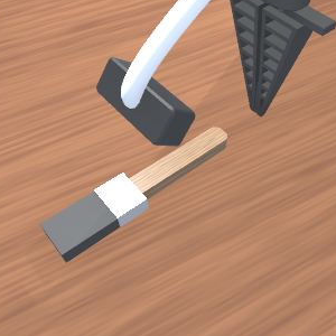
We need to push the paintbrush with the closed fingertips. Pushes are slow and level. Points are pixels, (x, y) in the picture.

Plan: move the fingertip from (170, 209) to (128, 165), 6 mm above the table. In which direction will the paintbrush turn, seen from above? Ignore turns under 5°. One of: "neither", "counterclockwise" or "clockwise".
counterclockwise
